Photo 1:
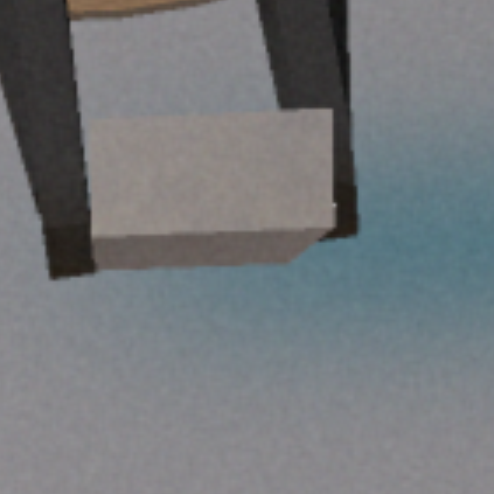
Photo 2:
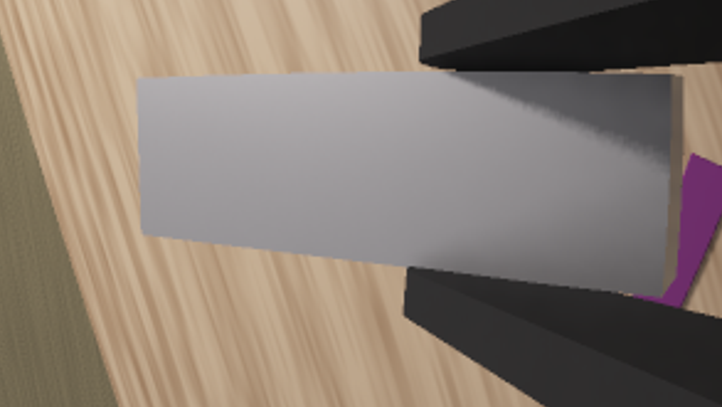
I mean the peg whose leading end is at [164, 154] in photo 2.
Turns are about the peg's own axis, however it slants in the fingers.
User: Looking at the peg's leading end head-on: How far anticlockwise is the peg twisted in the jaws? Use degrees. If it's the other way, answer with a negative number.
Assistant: -6
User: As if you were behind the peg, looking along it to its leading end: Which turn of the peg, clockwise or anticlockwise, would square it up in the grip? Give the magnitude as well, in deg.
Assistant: 6° clockwise
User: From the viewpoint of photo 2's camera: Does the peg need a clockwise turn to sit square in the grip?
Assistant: Yes
